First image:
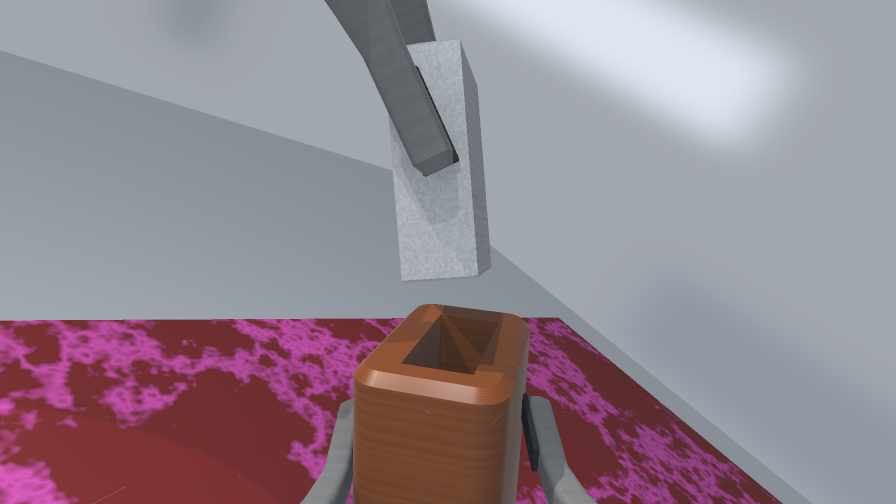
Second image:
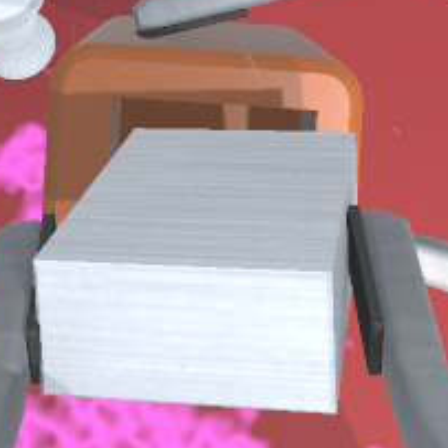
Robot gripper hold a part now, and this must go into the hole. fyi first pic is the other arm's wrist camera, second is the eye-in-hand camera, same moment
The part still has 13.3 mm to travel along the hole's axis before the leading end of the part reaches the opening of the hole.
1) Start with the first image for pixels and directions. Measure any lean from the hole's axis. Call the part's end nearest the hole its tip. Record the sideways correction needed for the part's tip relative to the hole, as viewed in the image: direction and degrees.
Left, 7°
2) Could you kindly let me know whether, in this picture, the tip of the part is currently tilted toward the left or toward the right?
The tip is tilted toward the right.
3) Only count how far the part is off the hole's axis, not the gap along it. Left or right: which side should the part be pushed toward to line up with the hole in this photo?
right
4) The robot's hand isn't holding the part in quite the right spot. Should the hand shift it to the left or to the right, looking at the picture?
It should shift it to the right.
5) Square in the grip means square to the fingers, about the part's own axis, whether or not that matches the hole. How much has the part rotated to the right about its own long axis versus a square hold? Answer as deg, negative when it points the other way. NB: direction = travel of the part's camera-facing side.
+1
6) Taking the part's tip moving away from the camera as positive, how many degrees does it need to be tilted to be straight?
12°
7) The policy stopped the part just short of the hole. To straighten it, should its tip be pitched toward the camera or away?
Its tip should be pitched away from the camera.
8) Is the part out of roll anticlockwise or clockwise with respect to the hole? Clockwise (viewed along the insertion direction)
anticlockwise
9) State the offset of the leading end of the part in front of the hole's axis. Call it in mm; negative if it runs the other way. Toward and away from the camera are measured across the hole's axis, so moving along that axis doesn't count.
+3.3
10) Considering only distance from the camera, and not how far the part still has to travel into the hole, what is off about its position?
It is too close to the camera
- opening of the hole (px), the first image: (455, 340)
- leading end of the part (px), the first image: (452, 275)
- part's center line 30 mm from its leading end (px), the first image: (438, 99)
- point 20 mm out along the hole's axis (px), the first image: (460, 233)
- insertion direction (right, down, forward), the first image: [-0.04, 0.97, 0.23]
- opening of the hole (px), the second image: (212, 154)
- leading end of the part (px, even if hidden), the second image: (245, 180)
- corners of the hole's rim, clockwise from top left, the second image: (113, 96), (317, 110), (311, 212), (106, 198)
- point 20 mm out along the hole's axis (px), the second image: (215, 188)
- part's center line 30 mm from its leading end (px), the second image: (193, 307)
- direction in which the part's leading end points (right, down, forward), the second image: [0.20, -0.14, 0.97]
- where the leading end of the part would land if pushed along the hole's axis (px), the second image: (240, 158)
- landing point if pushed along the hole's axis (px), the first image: (448, 347)
